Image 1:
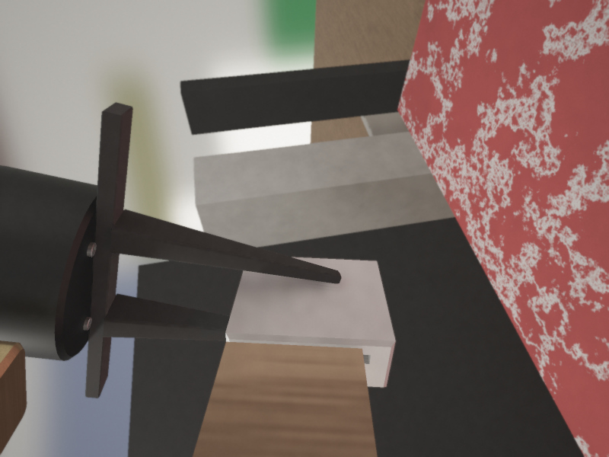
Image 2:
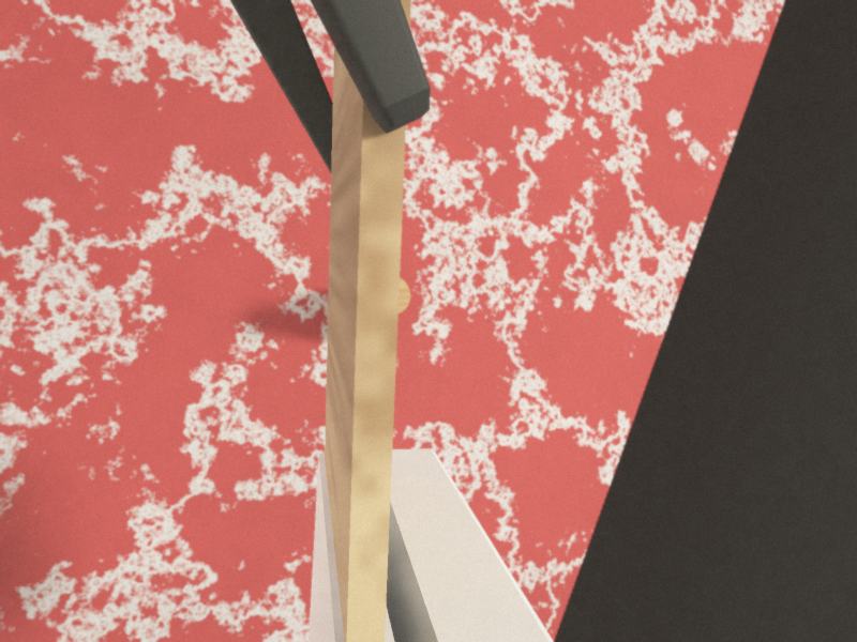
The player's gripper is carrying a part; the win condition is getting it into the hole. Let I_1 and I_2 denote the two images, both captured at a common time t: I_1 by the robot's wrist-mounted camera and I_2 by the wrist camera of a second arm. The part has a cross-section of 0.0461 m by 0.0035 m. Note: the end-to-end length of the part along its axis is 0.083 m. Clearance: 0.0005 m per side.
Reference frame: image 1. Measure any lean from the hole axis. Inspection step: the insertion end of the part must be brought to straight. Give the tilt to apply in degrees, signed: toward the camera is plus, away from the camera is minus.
2°
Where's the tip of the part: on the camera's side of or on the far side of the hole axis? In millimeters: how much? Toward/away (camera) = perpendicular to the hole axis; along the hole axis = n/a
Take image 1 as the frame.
Camera's side, 5.8 mm
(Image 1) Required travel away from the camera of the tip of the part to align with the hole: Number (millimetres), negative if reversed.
5.8
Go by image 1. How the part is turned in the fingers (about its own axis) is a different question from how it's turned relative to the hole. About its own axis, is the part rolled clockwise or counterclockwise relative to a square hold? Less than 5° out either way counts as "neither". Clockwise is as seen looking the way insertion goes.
neither
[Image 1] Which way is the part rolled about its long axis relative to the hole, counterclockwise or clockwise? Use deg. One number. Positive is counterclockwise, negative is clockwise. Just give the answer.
0
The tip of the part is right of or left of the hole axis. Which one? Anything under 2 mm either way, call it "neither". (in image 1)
Left
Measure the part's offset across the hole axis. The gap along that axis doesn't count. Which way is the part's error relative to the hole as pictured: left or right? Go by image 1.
Left
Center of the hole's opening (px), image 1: (303, 356)
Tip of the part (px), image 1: (294, 348)
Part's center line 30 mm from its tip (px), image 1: (288, 428)
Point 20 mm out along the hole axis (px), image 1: (301, 406)
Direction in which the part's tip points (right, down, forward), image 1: [0.03, -0.46, 0.89]
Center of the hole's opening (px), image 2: (383, 528)
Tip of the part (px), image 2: (345, 527)
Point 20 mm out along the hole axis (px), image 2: (394, 392)
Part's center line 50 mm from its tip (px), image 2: (356, 139)
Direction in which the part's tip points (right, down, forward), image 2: [-0.05, 0.99, 0.14]
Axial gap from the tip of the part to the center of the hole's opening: 2.2 mm
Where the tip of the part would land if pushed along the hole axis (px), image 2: (344, 543)
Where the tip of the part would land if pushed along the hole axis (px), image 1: (294, 343)
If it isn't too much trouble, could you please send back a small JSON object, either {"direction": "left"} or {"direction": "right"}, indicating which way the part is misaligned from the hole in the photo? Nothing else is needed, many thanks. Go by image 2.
{"direction": "left"}
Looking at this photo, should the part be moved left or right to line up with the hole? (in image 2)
It should be moved right.
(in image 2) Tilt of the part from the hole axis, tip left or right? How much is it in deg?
Right, 2°
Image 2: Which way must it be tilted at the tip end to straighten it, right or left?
left
